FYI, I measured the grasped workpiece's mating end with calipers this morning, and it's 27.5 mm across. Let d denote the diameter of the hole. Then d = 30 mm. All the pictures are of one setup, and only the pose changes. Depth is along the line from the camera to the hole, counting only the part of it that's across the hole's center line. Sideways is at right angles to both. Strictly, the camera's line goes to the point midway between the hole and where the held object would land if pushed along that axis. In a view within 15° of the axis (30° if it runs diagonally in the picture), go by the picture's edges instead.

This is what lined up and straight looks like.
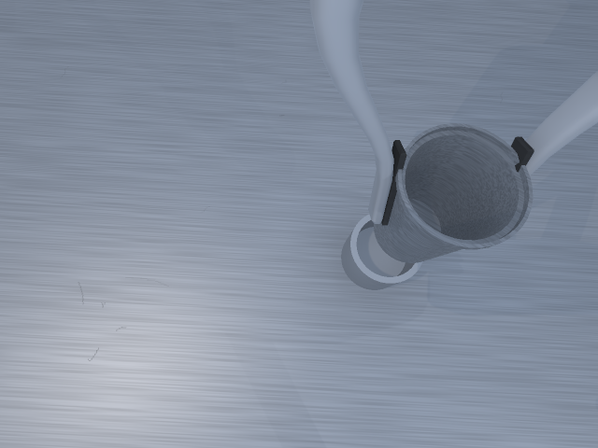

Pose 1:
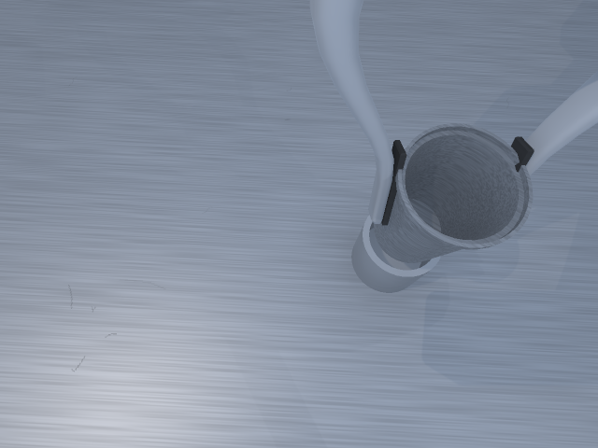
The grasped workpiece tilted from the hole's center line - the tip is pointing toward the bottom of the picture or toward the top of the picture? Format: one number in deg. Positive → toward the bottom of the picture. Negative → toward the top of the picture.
-7

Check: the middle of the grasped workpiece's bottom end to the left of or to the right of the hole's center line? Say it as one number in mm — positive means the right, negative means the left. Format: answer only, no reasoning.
-3.2

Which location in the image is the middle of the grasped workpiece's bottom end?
(408, 228)

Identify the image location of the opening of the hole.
(402, 237)

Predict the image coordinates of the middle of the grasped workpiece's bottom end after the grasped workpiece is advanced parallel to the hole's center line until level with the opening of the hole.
(396, 243)

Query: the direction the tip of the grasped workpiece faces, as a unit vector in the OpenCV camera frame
[-0.02, 0.29, 0.96]

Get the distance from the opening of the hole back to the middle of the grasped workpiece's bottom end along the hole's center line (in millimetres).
16.8

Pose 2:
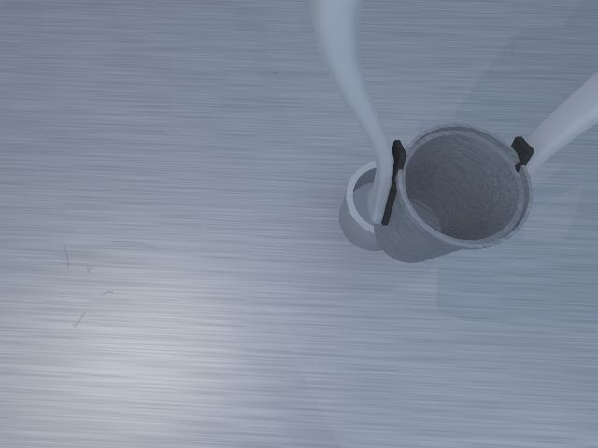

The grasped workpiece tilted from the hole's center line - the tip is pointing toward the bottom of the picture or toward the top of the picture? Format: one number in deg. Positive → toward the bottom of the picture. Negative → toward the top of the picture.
1

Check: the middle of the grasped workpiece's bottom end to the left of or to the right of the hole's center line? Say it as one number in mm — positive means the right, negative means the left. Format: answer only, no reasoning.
4.6

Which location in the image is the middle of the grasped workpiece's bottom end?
(408, 228)

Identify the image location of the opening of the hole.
(386, 197)

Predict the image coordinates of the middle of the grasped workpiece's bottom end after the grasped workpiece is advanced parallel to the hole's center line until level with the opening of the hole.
(400, 235)

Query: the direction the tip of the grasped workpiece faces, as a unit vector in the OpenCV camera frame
[-0.02, 0.29, 0.96]

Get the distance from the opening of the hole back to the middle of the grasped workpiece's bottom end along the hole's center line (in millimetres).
10.8

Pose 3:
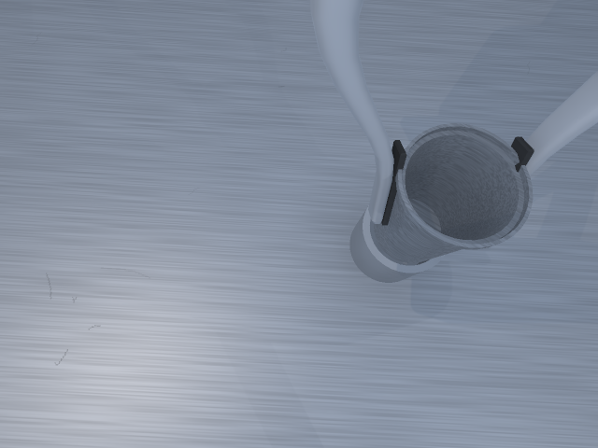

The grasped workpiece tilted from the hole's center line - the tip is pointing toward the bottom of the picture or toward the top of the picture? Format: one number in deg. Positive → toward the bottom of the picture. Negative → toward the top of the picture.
0

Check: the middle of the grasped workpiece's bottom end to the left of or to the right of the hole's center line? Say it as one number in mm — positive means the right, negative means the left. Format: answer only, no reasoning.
-0.5

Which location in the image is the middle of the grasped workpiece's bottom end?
(408, 228)

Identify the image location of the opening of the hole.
(406, 229)

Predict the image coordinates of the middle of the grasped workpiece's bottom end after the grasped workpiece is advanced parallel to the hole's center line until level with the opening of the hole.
(405, 231)

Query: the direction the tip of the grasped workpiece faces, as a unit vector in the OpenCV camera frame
[-0.02, 0.29, 0.96]

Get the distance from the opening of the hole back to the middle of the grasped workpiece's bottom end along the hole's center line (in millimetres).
3.2

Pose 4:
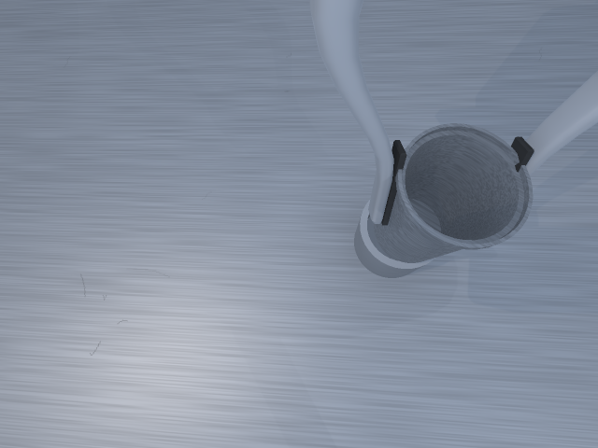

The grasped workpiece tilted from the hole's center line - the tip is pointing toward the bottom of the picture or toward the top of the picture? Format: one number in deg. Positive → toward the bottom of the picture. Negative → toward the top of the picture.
1

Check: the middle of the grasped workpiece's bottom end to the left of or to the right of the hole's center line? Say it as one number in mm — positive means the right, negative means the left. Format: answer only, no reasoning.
0.2

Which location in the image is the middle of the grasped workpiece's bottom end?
(408, 228)

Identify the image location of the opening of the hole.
(403, 226)

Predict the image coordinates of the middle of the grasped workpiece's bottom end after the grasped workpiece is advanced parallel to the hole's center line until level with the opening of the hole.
(404, 233)

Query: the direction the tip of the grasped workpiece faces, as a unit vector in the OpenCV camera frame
[-0.02, 0.29, 0.96]

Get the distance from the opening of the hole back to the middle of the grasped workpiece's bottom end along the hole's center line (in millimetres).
6.8

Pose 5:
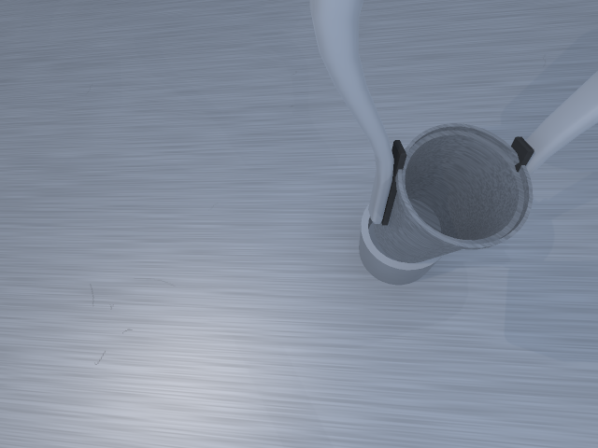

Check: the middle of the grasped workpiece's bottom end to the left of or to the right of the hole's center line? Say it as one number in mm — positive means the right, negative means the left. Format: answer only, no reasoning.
1.2

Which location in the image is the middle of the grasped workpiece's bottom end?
(408, 228)

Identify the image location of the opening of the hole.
(405, 227)

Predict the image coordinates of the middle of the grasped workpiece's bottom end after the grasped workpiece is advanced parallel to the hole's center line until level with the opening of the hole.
(406, 231)

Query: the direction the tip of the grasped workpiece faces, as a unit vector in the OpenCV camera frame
[-0.02, 0.29, 0.96]

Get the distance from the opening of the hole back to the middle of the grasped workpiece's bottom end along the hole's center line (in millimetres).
3.6
